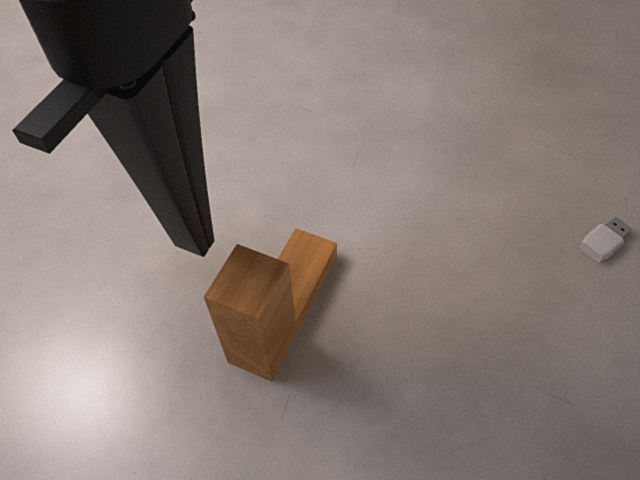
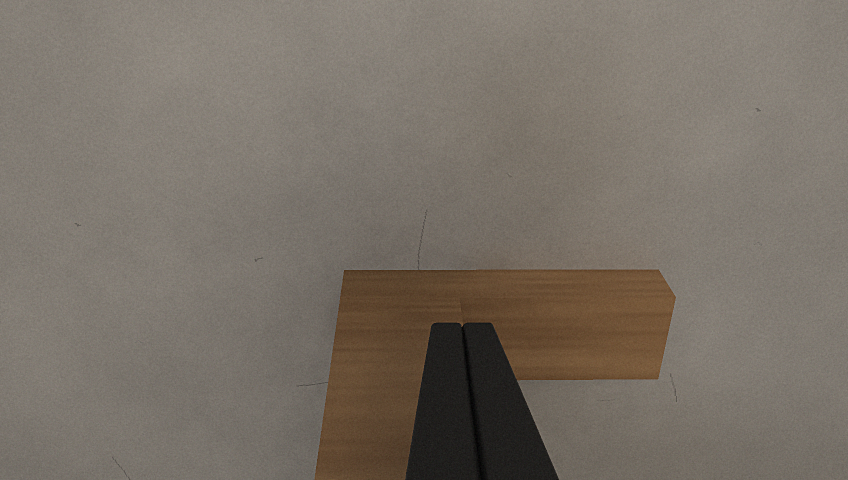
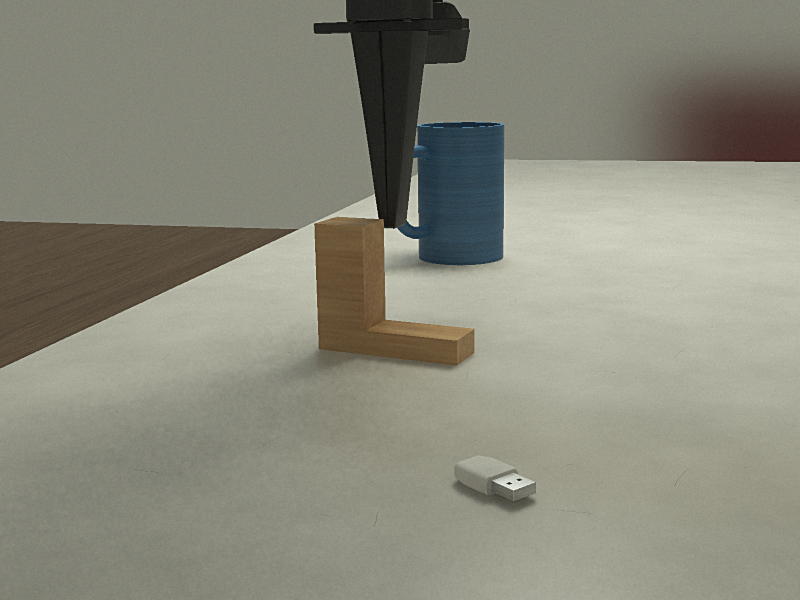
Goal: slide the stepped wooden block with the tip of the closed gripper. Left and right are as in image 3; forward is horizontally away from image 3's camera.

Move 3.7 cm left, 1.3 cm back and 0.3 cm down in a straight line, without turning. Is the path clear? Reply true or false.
false
